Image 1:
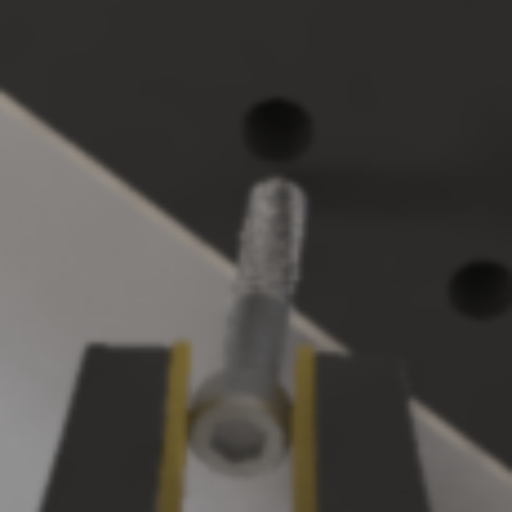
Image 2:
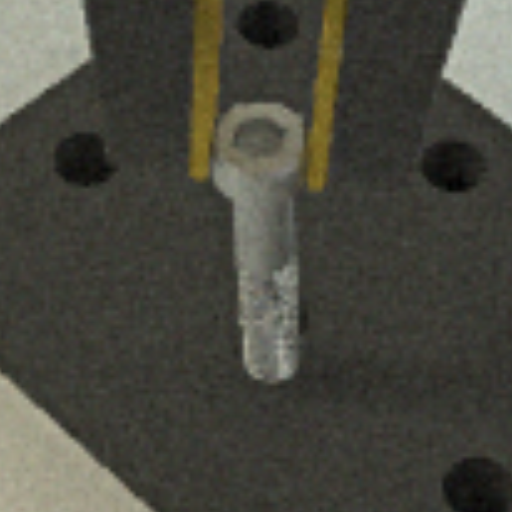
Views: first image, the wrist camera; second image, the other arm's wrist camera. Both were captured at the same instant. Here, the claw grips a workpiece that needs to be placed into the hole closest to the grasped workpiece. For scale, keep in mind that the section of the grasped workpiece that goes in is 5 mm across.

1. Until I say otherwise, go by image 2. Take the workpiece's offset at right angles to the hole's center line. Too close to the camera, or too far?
Too close.
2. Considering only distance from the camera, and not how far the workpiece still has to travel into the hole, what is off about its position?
It is too close to the camera
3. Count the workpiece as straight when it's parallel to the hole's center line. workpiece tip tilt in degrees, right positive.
5
